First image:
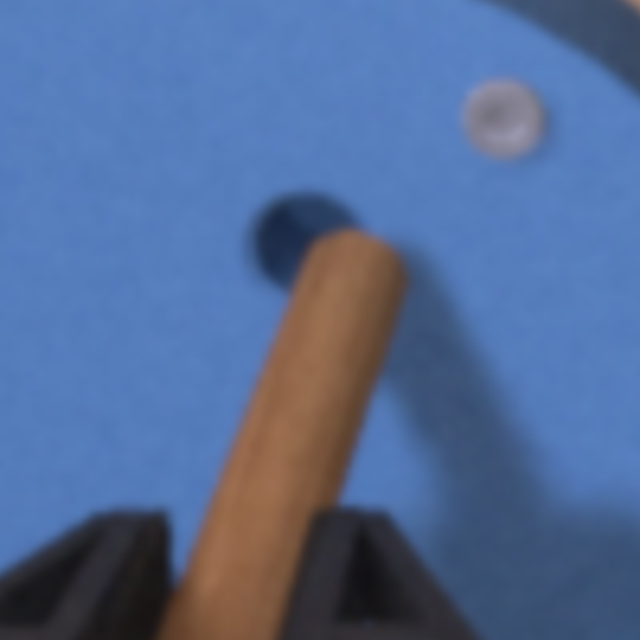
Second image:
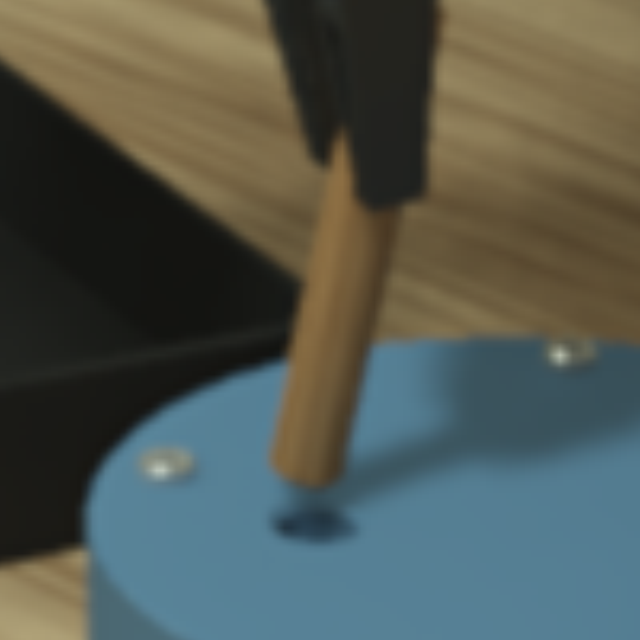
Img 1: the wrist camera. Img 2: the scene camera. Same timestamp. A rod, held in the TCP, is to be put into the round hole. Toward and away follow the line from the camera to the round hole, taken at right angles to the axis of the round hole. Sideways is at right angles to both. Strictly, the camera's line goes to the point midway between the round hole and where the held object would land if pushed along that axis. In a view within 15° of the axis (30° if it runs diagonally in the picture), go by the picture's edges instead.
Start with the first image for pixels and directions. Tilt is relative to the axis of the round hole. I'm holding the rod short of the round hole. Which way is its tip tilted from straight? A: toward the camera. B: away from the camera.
A

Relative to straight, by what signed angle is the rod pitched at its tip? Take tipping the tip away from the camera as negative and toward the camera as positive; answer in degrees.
+10.0°

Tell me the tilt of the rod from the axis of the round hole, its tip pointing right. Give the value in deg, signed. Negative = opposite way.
0.2

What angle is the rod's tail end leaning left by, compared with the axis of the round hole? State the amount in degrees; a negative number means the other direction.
0.2
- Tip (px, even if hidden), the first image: (357, 271)
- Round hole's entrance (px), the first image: (308, 253)
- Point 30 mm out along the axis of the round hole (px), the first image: (243, 414)
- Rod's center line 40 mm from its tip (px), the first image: (245, 588)
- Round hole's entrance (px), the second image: (317, 521)
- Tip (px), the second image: (304, 474)
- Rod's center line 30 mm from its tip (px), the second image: (357, 234)
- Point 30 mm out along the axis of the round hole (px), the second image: (323, 275)
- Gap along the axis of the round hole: 4 mm
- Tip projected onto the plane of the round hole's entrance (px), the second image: (303, 504)
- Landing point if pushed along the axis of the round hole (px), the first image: (363, 253)

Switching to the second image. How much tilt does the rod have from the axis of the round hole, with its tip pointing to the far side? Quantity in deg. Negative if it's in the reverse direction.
0.5
